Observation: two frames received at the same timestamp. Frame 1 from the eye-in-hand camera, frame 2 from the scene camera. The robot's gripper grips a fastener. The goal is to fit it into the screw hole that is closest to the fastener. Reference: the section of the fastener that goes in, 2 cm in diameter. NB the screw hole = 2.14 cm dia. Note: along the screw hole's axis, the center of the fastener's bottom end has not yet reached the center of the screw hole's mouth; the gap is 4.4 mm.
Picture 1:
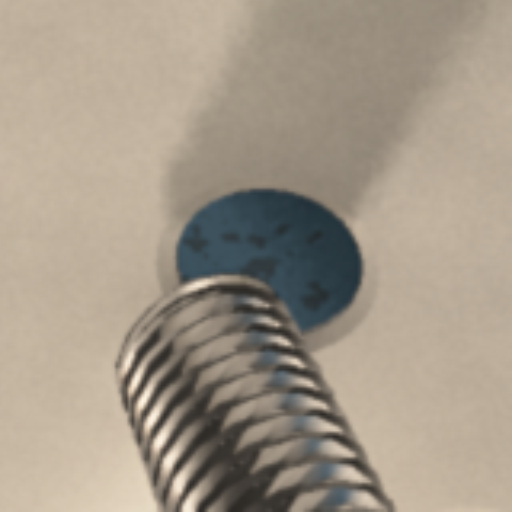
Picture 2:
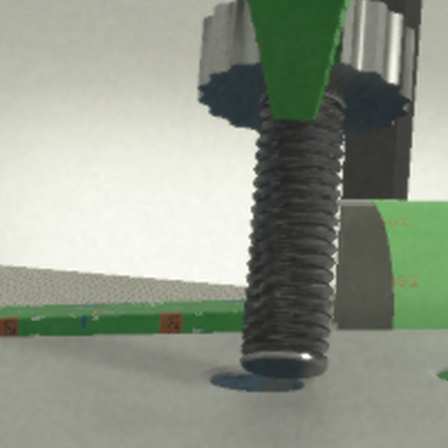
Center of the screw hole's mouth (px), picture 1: (268, 270)
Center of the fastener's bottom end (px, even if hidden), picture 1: (203, 345)
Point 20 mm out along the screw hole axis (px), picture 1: (234, 415)
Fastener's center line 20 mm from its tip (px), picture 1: (259, 476)
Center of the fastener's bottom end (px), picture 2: (283, 368)
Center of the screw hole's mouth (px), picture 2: (257, 378)
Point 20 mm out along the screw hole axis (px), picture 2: (261, 290)
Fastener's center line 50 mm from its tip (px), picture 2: (299, 152)
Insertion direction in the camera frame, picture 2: [-0.03, 0.96, 0.28]
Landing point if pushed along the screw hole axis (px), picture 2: (282, 388)
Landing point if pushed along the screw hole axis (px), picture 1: (211, 315)
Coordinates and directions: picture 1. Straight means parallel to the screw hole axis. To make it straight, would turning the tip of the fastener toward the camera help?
Yes
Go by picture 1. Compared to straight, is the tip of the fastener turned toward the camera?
No
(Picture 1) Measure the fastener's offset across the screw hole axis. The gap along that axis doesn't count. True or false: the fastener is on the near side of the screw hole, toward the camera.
False
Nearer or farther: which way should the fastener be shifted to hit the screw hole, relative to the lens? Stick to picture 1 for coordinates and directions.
Nearer
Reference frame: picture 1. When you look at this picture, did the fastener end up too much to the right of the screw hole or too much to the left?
left
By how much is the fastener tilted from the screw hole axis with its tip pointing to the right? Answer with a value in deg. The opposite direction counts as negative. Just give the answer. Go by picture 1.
-26.4
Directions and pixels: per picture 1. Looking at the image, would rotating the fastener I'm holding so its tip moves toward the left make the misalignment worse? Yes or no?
Yes
